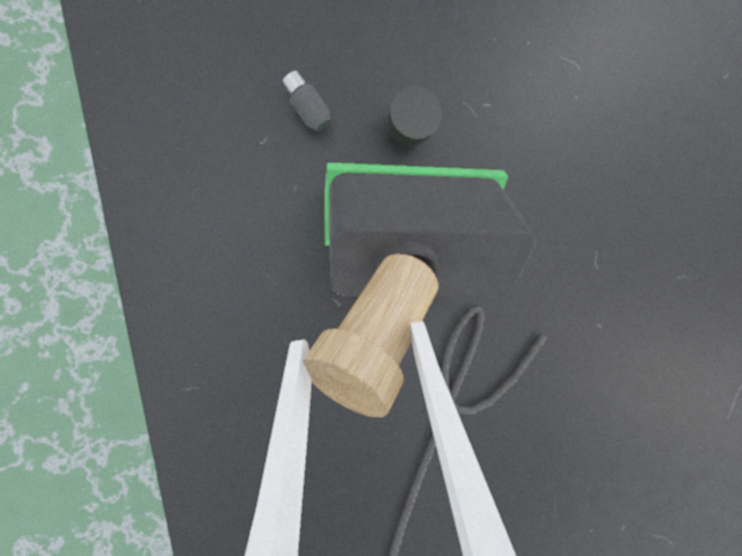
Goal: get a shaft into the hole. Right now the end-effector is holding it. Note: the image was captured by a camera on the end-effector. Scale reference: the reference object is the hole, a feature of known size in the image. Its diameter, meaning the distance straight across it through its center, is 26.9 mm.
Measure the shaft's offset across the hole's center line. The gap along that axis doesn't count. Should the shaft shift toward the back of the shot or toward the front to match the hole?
Toward the back
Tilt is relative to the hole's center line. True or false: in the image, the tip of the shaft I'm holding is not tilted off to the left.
True
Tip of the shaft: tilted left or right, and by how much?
Right by 34°
